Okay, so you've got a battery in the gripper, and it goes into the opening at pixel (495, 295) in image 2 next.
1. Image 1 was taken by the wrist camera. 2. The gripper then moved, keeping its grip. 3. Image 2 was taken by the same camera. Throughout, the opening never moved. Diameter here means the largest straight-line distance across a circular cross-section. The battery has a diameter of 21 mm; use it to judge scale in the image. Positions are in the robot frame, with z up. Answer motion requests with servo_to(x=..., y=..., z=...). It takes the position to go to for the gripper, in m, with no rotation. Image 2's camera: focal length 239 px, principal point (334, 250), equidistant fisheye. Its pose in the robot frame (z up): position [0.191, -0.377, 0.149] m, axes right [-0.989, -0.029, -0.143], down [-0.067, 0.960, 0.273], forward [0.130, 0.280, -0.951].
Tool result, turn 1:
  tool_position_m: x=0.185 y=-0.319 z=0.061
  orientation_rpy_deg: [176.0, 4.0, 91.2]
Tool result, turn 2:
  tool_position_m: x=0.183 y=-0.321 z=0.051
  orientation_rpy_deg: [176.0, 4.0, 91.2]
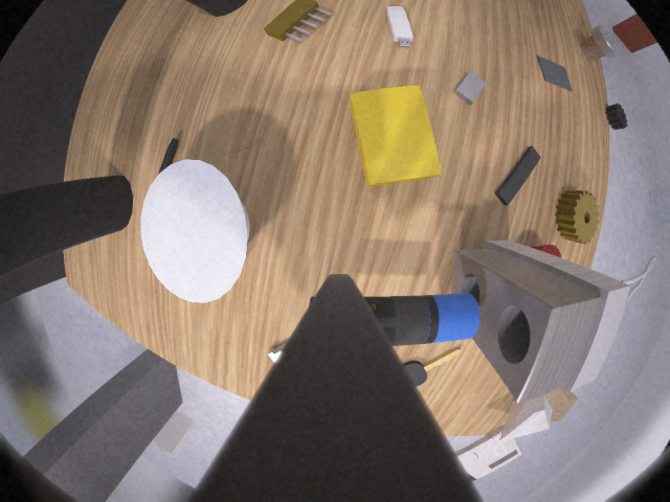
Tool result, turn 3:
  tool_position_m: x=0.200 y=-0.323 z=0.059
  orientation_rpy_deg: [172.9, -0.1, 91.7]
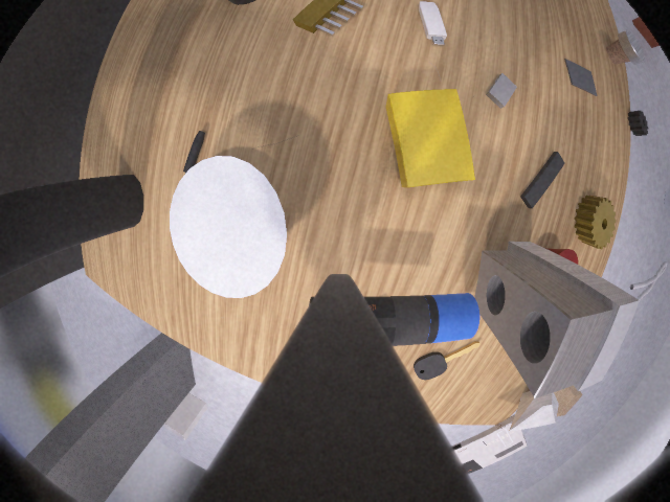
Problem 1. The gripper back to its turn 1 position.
servo_to(x=0.185, y=-0.319, z=0.061)

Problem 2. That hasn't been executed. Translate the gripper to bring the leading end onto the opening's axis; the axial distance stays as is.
servo_to(x=0.200, y=-0.323, z=0.040)
